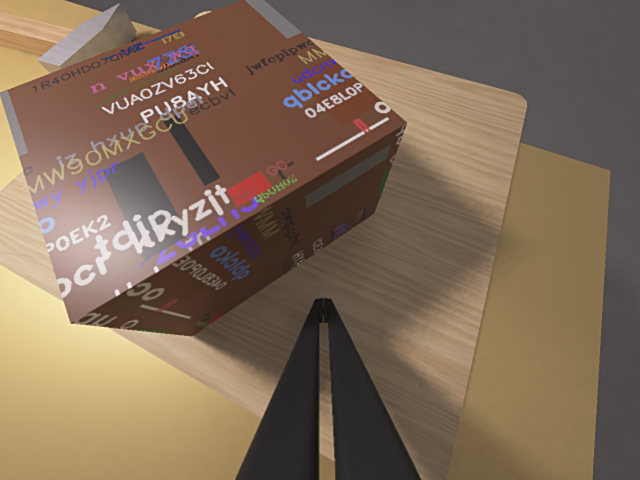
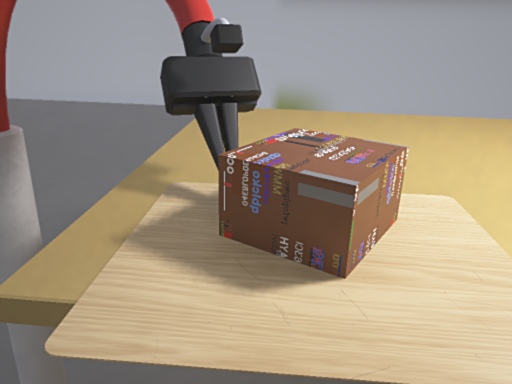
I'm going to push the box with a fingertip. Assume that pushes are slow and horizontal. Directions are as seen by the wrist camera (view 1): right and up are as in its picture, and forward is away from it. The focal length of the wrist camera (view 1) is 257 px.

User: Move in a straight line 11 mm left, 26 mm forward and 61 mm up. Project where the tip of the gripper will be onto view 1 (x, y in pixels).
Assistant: (308, 210)

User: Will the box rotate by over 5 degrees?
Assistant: Yes
